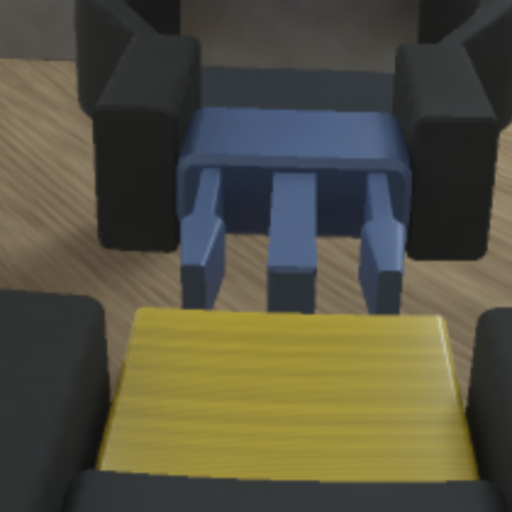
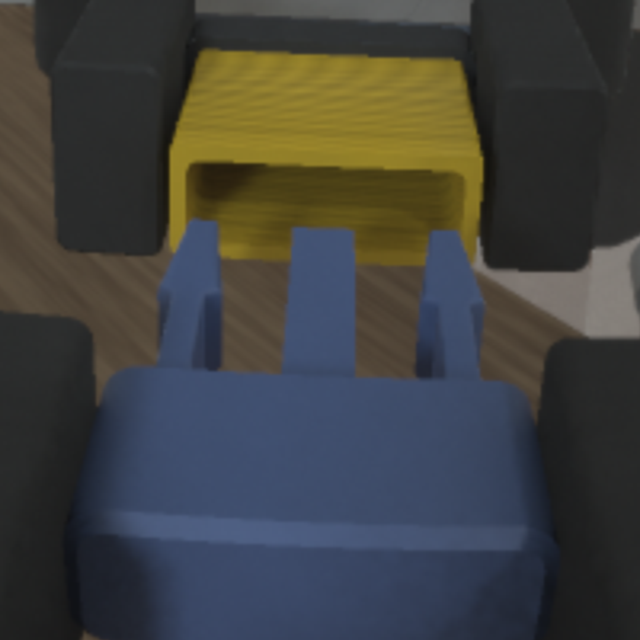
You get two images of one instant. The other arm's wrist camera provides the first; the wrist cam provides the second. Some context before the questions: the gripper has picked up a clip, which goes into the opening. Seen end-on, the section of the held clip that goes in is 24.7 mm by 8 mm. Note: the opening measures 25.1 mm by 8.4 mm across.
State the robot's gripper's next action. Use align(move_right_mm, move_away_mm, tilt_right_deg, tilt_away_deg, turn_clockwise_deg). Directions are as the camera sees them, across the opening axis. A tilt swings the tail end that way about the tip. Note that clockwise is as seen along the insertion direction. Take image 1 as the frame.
align(0.0, 0.0, 0, 0, 0)
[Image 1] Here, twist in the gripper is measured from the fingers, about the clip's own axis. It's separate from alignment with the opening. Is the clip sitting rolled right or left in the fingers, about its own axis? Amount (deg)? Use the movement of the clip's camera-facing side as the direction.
0°
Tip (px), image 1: [291, 302]
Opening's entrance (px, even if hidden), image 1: [289, 364]
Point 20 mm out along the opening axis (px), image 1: [292, 259]
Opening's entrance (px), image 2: [324, 208]
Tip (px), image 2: [322, 268]
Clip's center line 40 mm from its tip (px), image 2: [309, 597]
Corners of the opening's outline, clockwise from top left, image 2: [185, 159], [467, 171], [460, 253], [186, 242]
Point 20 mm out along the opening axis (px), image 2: [320, 324]
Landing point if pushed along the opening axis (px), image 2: [324, 208]
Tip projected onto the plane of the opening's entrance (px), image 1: [289, 364]
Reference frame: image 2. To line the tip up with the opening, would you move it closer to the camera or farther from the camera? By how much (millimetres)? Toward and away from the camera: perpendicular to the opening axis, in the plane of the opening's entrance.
0.0 mm
